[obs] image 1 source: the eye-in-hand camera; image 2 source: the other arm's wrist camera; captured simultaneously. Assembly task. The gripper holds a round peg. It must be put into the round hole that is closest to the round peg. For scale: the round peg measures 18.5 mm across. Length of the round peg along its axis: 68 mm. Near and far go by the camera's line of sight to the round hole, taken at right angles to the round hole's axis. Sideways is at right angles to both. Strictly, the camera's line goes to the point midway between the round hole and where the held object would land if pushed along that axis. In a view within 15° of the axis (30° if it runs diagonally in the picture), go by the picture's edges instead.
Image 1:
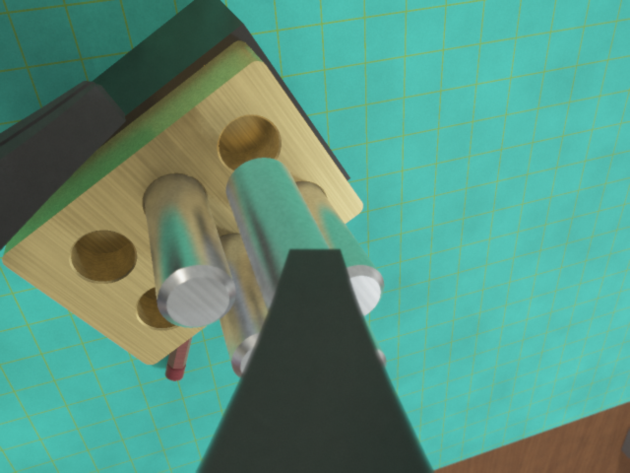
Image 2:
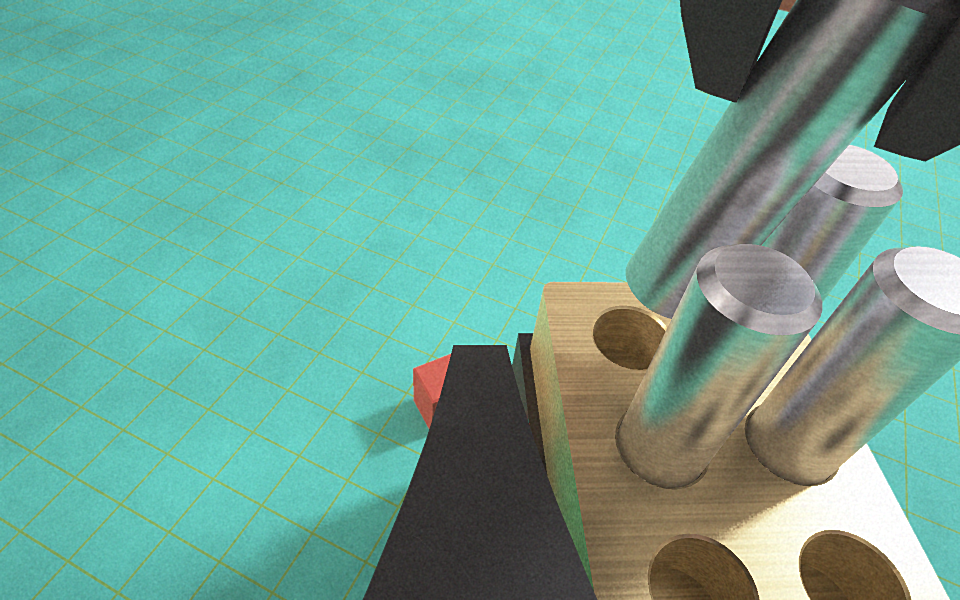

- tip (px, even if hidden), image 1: (257, 182)
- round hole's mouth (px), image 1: (249, 146)
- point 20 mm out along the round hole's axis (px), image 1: (265, 174)
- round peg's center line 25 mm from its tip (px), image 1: (283, 241)
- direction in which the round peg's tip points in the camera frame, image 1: [-0.32, -0.64, 0.70]
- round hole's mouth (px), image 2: (631, 336)
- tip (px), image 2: (662, 290)
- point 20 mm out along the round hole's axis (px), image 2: (656, 279)
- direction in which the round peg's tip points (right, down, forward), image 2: [-0.23, 0.60, 0.77]
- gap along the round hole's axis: 19.9 mm
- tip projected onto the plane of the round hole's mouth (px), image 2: (637, 346)
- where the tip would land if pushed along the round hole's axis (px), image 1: (242, 153)
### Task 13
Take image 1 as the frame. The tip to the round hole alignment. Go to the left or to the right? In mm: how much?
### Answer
right, 3.0 mm
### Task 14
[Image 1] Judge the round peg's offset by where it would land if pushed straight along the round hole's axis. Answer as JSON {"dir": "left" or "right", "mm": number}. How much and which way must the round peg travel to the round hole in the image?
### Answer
{"dir": "right", "mm": 3.0}
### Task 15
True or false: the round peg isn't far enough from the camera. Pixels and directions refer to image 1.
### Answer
False
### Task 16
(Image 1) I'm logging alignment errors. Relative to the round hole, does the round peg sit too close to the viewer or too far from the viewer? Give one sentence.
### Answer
It sits too far from the viewer.
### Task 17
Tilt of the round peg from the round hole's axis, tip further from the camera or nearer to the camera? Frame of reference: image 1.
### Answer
nearer
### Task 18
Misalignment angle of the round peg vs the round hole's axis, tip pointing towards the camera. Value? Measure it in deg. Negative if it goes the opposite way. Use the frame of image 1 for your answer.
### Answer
+9
